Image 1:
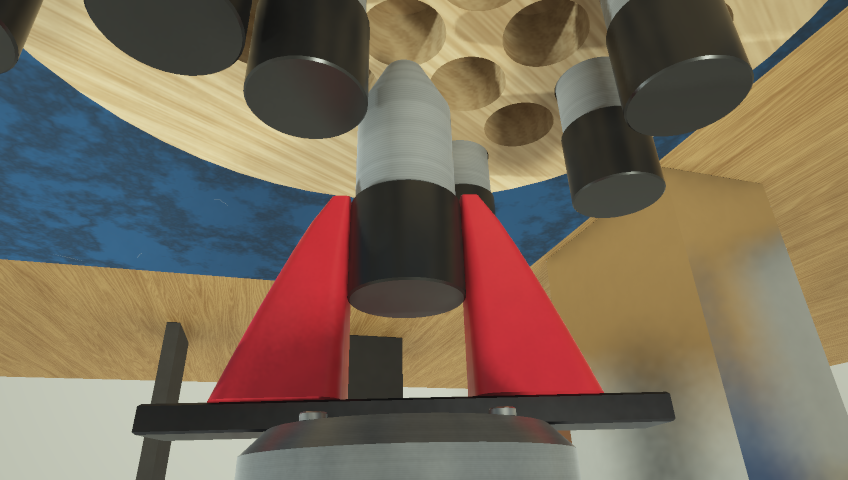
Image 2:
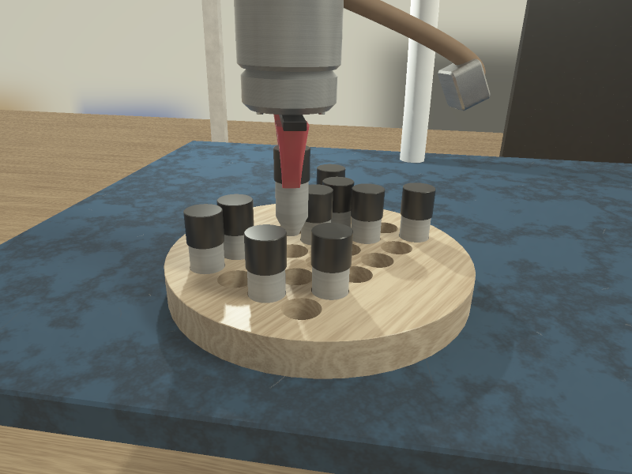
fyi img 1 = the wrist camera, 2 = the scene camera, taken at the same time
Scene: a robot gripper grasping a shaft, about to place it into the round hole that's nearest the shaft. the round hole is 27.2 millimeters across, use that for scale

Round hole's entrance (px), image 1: (403, 35)
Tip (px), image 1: (403, 74)
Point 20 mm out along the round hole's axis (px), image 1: (403, 84)
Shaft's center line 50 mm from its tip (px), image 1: (405, 221)
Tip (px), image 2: (291, 233)
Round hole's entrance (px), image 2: (292, 250)
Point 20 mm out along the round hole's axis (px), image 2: (291, 229)
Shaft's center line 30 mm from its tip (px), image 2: (291, 199)
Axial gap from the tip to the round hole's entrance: 16.1 mm
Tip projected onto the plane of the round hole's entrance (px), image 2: (291, 251)
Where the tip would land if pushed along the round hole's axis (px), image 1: (403, 35)
